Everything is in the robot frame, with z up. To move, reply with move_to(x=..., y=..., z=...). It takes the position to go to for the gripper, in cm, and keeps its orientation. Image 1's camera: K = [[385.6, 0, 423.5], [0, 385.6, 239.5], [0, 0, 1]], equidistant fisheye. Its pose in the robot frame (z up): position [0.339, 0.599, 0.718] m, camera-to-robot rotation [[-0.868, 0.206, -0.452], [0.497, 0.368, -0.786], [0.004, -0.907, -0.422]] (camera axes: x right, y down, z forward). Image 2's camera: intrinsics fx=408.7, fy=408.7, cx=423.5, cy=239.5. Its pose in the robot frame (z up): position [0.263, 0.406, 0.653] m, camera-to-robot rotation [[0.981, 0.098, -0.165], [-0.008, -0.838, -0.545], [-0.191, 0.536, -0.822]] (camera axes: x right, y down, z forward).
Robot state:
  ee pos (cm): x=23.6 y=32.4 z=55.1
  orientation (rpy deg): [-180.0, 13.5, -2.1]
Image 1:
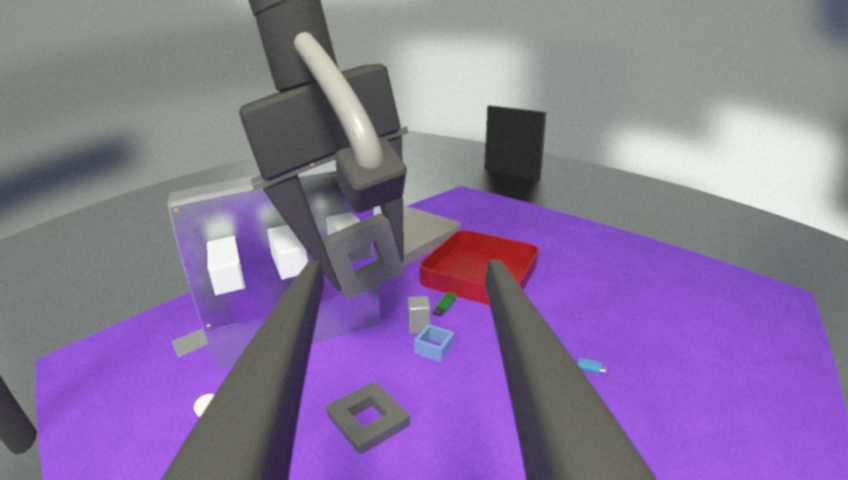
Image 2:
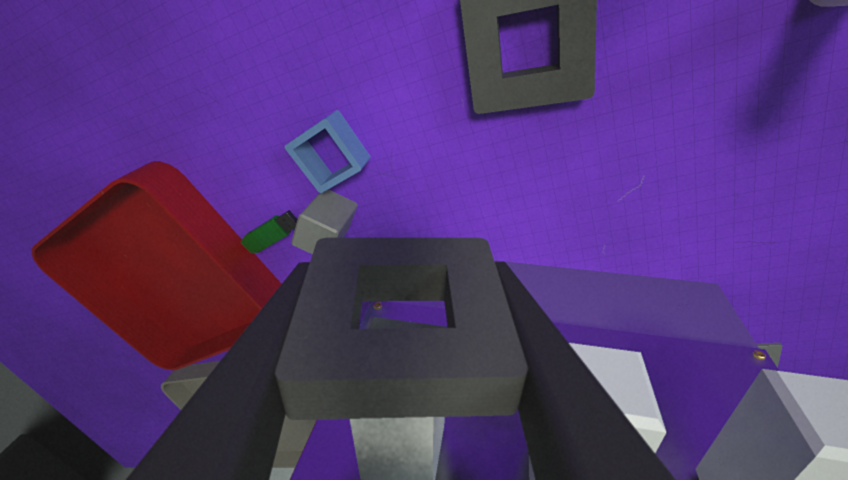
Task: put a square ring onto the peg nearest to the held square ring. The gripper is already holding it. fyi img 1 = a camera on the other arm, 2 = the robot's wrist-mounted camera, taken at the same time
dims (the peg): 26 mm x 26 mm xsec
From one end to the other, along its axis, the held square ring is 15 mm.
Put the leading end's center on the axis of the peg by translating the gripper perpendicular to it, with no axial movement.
move_to(x=23.5, y=32.4, z=55.3)

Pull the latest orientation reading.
[-180.0, 13.5, -2.1]
